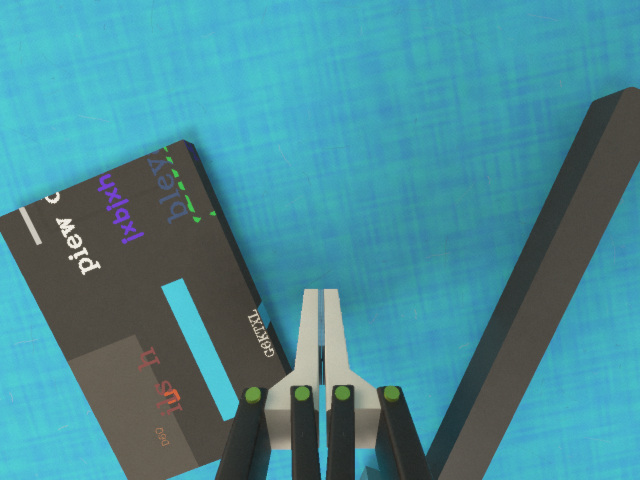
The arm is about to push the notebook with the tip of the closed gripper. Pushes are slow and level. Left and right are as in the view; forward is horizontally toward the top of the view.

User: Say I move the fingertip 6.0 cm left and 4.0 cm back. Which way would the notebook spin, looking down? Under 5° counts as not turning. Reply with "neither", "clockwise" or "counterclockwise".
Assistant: clockwise

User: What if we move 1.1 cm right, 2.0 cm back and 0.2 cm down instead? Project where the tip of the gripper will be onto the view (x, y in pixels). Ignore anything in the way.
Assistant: (344, 346)
